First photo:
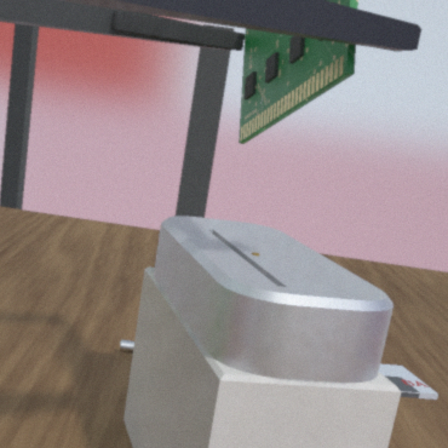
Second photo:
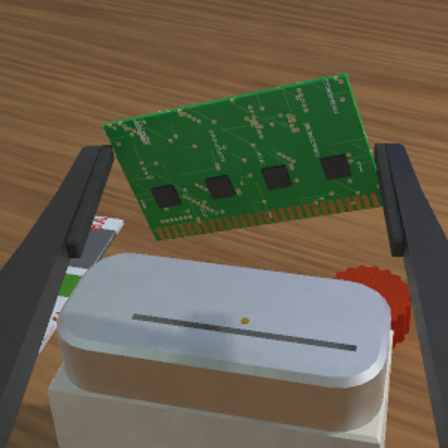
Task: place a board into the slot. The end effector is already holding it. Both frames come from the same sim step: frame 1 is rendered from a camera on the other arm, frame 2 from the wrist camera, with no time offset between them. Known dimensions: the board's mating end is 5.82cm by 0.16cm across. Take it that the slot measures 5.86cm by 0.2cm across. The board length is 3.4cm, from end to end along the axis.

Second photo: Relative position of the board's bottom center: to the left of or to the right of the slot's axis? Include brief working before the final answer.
Bottom at (267, 222), slot at (241, 332)
Gap along the axis ≈ 33.3 mm
Pushed straight in, it lands at (269, 327)
Its miss has a component of 28.0 px to the right
Scale that way ≈ 3.92 px/mm
Offset = 28.0 / 3.92 = 7.1 mm
So: right
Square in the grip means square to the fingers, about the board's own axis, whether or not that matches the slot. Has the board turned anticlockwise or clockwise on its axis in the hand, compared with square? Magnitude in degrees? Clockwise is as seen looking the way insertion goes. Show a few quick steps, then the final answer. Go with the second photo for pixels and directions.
Across its bottom, its midline runs from (161, 239) to (383, 204)
Square in the fingers, that would run from (156, 253) to (383, 191)
So it's rolled about 11° clockwise
So: 11° clockwise
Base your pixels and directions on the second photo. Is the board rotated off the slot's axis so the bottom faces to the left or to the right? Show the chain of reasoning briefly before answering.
Bottom at (267, 222)
30 mm back along its center line: (224, 115)
If it were straight, that would be at (264, 112)
The difference has a component of 40.9 px to the left
At about 4.57 px/mm, that's 40.9 / 4.57 = 8.9 mm
Its rear end leans asin(8.9 / 30) = 17° that way, so its bottom points to the right
So: right
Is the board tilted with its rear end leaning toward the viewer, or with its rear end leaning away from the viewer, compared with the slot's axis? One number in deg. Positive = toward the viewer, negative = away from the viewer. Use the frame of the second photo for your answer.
-4
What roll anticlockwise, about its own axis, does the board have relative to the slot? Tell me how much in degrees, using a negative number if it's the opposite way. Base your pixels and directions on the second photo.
1
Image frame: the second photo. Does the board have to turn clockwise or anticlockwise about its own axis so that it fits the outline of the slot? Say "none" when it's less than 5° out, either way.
none
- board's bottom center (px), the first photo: (286, 115)
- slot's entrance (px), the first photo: (240, 253)
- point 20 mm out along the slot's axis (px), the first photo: (254, 170)
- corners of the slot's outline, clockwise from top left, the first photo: (206, 229), (213, 229), (286, 286), (276, 285)
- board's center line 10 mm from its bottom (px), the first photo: (289, 70)
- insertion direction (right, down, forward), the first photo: [-0.13, 0.96, 0.26]
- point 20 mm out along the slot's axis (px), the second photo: (238, 271)
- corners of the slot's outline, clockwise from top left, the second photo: (135, 313), (355, 345), (354, 351), (132, 319)
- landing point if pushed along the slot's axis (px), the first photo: (260, 261)
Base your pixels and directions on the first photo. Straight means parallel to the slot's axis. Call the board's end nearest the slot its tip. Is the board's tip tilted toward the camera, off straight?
Yes.
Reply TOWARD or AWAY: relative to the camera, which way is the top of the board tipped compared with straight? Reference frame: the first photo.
AWAY
